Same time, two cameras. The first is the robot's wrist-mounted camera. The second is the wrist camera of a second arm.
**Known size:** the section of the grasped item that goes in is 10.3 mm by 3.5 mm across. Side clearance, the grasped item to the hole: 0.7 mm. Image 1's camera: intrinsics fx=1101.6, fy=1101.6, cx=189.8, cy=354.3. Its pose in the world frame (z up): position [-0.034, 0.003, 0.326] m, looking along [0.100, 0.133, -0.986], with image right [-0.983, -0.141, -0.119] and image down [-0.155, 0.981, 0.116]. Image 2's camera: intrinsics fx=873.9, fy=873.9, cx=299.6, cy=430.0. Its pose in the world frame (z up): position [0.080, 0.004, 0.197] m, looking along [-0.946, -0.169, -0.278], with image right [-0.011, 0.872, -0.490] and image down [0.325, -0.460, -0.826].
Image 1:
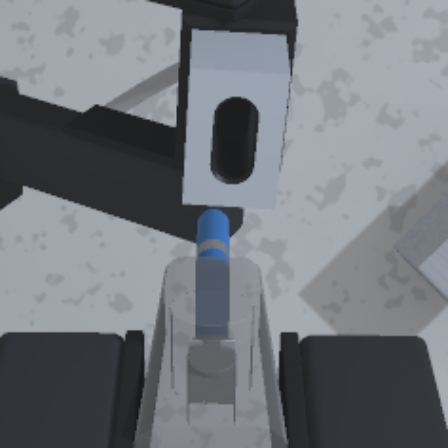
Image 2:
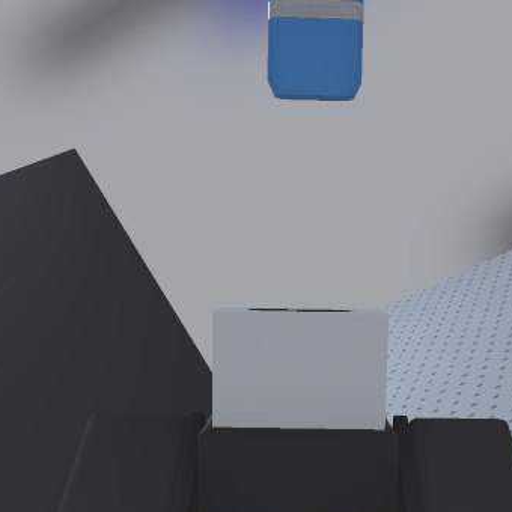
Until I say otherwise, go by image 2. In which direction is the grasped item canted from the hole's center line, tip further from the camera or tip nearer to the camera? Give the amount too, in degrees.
0.0°

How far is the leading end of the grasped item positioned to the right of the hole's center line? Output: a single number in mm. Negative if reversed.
+1.2

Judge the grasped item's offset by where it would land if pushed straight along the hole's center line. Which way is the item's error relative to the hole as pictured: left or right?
Right

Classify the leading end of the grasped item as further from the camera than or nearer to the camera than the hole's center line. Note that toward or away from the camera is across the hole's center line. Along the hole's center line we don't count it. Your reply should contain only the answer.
nearer

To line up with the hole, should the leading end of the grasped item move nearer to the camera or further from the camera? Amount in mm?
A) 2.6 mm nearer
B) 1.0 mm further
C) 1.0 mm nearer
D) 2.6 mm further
D

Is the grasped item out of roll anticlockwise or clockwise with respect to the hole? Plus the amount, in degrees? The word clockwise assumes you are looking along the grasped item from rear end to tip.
anticlockwise, 3.3°

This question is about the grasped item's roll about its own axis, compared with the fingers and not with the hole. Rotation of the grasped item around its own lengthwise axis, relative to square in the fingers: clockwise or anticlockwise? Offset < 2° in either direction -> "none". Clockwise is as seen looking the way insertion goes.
none
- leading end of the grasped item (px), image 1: (212, 242)
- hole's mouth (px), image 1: (234, 141)
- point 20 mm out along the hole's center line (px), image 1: (235, 220)
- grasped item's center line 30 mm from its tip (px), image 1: (211, 413)
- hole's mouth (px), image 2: (300, 310)
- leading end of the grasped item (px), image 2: (314, 97)
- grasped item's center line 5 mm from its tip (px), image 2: (315, 49)
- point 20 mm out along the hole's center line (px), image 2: (303, 131)
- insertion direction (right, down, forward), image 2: [-0.02, 0.98, 0.18]
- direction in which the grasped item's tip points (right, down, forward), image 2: [-0.02, 0.98, 0.18]
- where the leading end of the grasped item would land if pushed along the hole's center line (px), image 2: (310, 311)
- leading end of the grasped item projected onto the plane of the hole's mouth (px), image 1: (213, 148)

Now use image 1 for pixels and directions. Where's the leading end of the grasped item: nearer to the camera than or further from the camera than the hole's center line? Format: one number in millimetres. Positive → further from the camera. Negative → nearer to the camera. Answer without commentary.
+0.9

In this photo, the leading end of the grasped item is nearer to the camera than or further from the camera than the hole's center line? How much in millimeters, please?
further, 0.9 mm
